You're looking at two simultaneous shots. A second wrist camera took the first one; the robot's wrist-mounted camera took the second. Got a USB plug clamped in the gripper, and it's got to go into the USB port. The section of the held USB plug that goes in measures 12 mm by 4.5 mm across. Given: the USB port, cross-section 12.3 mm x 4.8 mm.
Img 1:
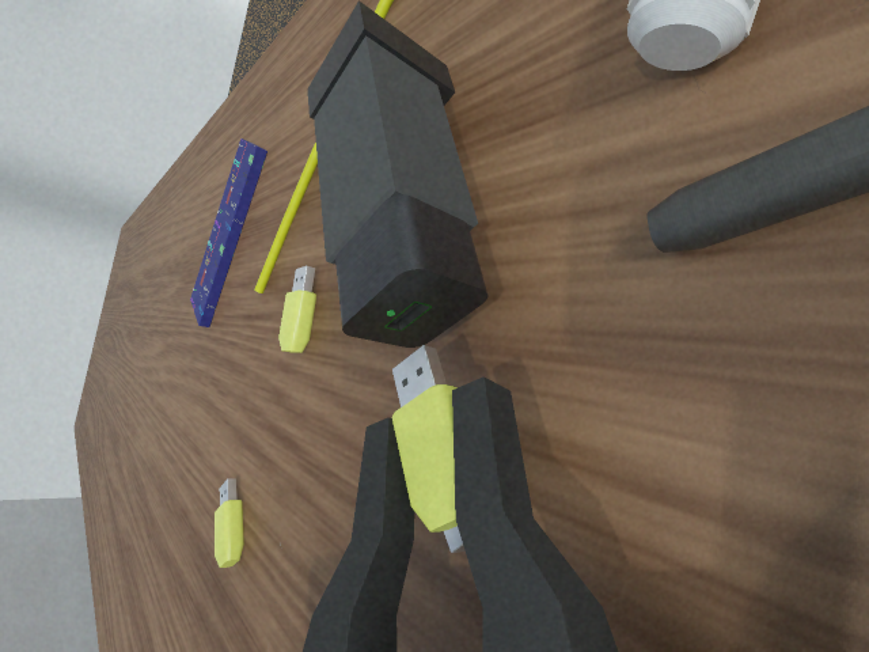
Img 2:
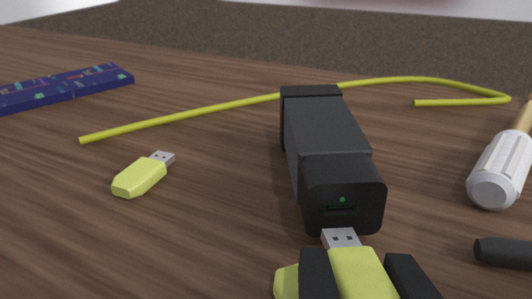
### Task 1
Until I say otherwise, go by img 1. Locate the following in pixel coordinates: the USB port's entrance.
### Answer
(407, 316)
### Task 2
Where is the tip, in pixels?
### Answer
(413, 358)
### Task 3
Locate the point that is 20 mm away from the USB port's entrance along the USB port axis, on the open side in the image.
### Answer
(421, 391)
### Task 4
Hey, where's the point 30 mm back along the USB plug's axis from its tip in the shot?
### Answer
(445, 478)
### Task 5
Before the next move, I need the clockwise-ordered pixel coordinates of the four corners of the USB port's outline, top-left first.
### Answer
(385, 326), (415, 302), (430, 306), (401, 330)
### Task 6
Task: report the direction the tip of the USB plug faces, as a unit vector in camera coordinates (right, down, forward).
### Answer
[-0.25, -0.81, 0.53]
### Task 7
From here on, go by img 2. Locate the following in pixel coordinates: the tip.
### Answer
(336, 232)
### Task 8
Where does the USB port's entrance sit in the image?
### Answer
(340, 209)
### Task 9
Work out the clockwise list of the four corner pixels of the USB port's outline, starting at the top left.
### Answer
(325, 205), (357, 204), (355, 213), (324, 215)
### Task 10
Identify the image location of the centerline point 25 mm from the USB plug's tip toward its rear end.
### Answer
(361, 285)
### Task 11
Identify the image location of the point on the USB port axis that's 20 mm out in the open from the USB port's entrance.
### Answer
(354, 246)
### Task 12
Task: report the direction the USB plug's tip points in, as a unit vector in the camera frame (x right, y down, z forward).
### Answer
[-0.16, -0.50, 0.85]
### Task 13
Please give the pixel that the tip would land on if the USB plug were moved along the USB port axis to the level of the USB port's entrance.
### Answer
(331, 215)
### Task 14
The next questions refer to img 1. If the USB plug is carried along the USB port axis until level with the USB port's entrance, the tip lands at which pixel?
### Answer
(407, 325)
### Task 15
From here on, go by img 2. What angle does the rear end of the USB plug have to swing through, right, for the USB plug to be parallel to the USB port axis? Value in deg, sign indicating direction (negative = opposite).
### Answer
-6
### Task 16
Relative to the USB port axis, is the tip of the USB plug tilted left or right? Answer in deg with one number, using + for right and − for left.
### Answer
-6
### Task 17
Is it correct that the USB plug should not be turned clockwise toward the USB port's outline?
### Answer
Yes
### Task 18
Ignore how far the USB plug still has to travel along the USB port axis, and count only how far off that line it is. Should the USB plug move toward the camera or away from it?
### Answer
toward
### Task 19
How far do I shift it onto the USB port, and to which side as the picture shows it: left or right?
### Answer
4 mm to the right
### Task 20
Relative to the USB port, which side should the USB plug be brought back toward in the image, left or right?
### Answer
Right
